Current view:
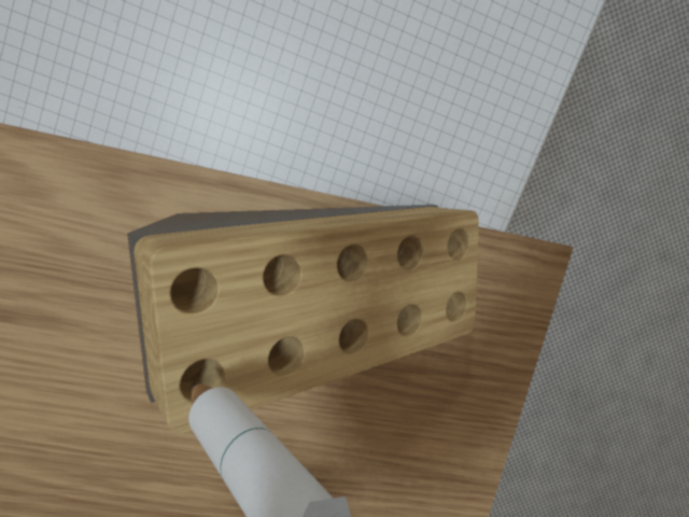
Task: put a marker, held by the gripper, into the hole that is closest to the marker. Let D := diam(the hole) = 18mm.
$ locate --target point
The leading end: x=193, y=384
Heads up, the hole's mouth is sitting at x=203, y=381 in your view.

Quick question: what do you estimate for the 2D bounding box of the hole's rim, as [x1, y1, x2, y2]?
[180, 359, 225, 402]
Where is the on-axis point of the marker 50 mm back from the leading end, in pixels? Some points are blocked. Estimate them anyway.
x=246, y=453
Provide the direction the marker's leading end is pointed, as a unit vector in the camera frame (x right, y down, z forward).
[-0.57, -0.13, 0.81]
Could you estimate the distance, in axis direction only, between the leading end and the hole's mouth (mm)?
8 mm
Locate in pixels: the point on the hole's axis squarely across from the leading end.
x=209, y=388
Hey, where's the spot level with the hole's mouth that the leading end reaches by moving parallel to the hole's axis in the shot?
x=188, y=376
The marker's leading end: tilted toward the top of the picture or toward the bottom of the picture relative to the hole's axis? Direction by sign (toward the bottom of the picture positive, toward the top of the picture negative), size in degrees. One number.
+1
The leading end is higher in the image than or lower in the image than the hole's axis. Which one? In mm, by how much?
Higher, 3 mm
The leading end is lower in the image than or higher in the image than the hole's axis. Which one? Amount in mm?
Higher, 3 mm
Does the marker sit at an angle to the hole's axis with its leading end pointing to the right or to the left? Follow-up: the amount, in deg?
Left, 1°
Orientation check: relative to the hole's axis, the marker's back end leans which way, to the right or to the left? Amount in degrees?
Right, 1°
